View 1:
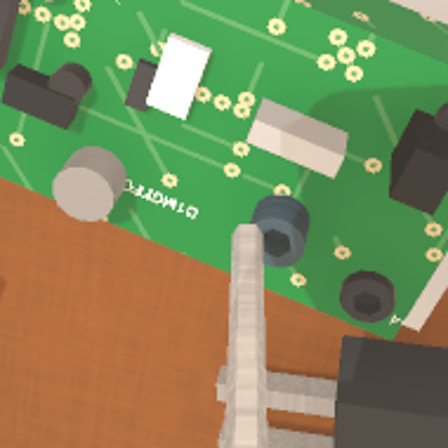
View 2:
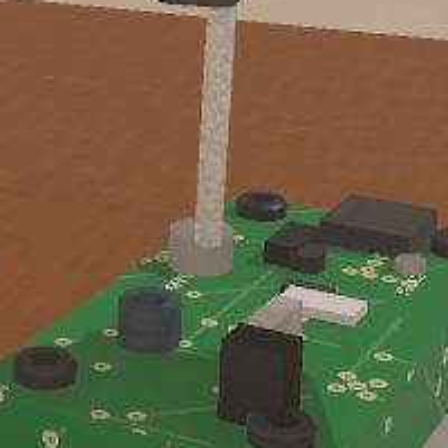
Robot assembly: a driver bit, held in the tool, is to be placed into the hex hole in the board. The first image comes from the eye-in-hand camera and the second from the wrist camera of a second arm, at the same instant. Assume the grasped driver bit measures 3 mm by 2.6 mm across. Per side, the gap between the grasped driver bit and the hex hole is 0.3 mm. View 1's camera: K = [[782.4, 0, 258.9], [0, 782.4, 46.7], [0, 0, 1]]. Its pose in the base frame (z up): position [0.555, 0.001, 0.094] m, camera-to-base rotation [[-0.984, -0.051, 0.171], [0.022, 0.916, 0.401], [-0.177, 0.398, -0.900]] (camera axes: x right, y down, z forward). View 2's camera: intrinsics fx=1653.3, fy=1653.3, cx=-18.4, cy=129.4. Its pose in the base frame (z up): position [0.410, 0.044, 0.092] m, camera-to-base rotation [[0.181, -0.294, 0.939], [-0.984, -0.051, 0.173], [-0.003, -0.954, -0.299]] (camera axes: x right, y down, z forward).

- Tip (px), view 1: (247, 233)
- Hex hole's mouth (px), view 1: (275, 243)
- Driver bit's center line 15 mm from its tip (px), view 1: (246, 342)
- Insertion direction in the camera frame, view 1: [0.18, -0.40, 0.90]
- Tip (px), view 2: (207, 242)
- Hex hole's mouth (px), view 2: (150, 299)
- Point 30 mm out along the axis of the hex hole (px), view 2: (158, 13)
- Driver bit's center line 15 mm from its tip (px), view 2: (215, 111)
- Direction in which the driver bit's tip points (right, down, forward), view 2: [0.01, 0.88, 0.47]
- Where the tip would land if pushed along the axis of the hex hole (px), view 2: (205, 296)
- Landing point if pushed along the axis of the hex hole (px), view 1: (258, 199)
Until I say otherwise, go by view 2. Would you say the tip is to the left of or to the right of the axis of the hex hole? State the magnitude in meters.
0.006 m right
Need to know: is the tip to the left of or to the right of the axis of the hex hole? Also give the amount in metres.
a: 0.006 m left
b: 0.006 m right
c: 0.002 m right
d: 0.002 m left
b
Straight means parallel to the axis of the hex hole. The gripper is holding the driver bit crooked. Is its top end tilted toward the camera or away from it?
toward
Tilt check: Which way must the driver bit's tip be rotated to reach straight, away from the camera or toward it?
The tip must be rotated 10.8° toward the camera.
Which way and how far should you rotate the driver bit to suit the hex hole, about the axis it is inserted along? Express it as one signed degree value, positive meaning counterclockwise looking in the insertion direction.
-19.7°
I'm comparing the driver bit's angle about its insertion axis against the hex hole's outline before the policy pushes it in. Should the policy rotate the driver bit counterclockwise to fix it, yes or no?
No.
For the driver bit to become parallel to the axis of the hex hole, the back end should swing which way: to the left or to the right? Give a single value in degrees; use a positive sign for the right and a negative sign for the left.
-0.8
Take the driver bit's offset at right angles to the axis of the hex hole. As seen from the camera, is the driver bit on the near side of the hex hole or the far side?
far
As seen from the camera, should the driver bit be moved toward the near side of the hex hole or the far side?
near
